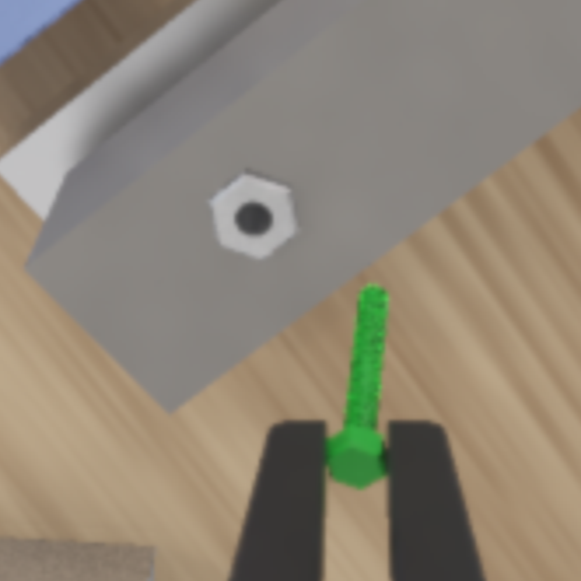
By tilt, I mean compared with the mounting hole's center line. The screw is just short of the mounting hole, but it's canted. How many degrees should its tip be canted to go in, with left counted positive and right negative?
+4.0°
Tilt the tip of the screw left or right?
Left
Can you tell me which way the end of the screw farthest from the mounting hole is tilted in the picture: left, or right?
Left
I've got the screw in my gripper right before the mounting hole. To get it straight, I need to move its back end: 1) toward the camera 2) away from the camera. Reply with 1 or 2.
1
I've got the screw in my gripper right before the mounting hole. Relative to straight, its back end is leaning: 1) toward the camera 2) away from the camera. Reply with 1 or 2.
2
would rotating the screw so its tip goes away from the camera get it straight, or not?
yes
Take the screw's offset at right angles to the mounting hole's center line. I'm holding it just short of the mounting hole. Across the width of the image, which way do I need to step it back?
To the left.
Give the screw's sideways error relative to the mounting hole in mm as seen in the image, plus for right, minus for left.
+12.5 mm
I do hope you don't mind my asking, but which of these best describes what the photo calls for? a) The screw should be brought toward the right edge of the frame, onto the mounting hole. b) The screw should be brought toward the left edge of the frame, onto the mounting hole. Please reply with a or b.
b
